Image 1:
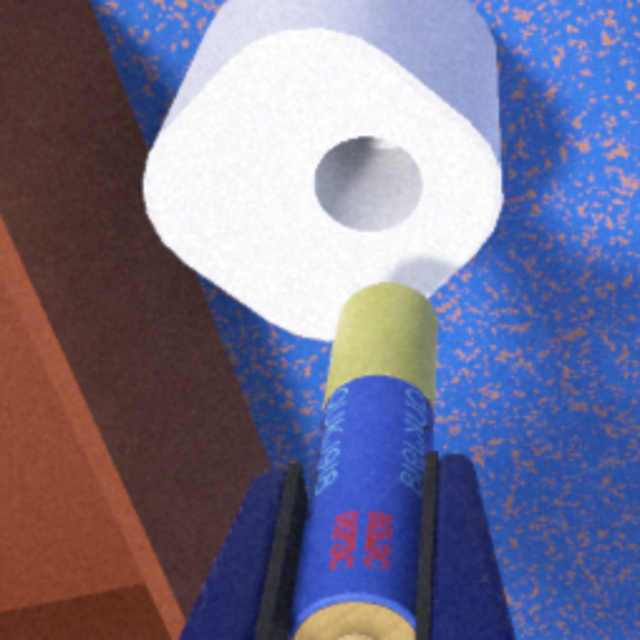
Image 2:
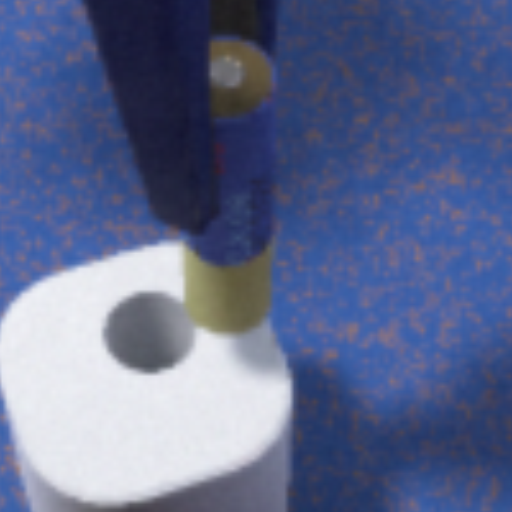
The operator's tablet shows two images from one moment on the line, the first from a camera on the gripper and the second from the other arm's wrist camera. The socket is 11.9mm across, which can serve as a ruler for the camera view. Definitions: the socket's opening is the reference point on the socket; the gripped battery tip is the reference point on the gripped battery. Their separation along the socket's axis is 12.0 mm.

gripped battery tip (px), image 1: x=387, y=322
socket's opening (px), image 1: x=368, y=185
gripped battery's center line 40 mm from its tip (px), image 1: x=359, y=609
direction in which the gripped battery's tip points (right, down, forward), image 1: [-0.07, -0.45, 0.89]
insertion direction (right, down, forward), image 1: [-0.07, -0.45, 0.89]
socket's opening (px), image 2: x=150, y=331
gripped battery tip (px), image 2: x=227, y=300
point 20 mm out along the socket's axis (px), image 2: x=143, y=247
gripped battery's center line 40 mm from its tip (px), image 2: x=225, y=101
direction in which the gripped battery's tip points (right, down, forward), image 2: [0.01, 0.43, 0.90]
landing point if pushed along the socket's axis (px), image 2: x=228, y=348
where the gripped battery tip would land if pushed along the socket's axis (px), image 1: x=393, y=262
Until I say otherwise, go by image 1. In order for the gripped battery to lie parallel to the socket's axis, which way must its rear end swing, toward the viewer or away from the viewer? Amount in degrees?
0 deg
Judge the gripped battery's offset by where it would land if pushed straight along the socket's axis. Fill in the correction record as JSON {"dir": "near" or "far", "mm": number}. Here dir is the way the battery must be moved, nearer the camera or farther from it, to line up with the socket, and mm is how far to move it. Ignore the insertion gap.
{"dir": "near", "mm": 9.5}
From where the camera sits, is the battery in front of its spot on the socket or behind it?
behind
